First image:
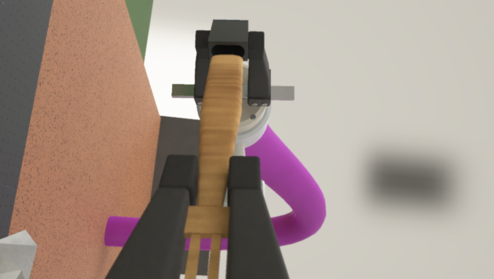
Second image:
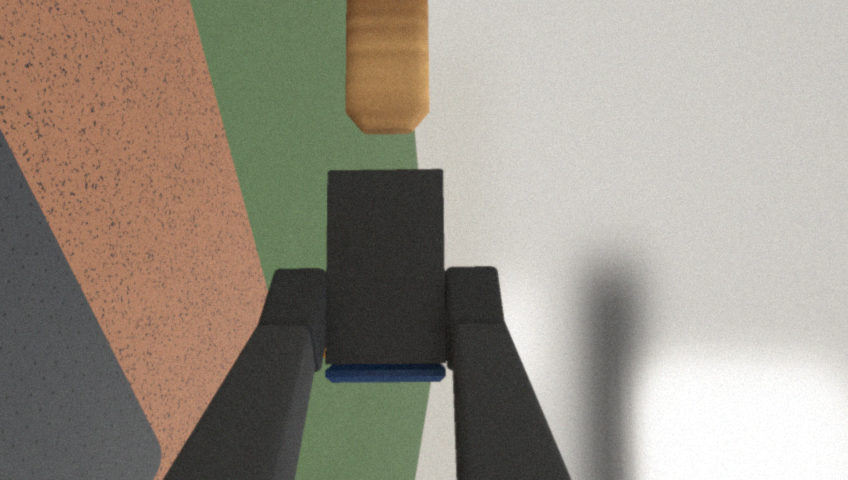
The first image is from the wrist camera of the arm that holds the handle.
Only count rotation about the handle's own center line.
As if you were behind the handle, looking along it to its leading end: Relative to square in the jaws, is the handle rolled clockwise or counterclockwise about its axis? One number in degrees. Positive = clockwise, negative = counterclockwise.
0
